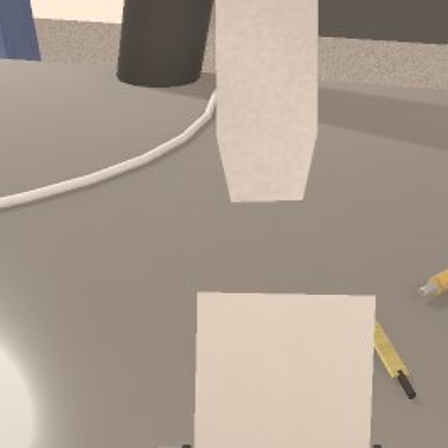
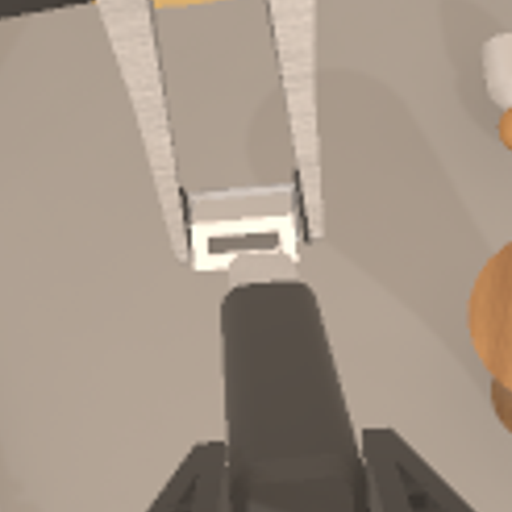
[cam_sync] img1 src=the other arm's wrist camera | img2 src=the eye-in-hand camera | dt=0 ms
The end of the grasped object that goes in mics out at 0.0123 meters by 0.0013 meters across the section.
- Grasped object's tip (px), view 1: (266, 201)
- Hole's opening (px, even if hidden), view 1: (289, 300)
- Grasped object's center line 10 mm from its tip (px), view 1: (267, 118)
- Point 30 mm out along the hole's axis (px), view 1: (296, 47)
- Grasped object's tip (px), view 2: (259, 254)
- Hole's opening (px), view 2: (243, 243)
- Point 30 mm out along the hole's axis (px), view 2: (243, 277)
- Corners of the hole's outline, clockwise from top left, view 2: (207, 237), (279, 231), (280, 248), (208, 254)
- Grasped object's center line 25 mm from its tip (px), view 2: (265, 288)
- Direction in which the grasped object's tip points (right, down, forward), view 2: [-0.03, -0.30, 0.95]
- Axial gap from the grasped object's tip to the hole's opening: 12 mm
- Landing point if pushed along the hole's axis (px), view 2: (259, 241)
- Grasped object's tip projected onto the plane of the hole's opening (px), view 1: (264, 299)

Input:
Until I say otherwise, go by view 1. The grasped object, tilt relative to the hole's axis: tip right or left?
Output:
Right

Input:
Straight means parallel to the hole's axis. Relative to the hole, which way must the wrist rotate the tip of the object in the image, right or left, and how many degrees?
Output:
Left, 1.6 degrees

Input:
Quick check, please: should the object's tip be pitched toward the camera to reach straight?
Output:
No

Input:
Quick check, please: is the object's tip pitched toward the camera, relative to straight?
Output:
Yes

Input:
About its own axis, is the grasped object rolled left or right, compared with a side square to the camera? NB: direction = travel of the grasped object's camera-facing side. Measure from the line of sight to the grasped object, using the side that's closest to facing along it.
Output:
Left
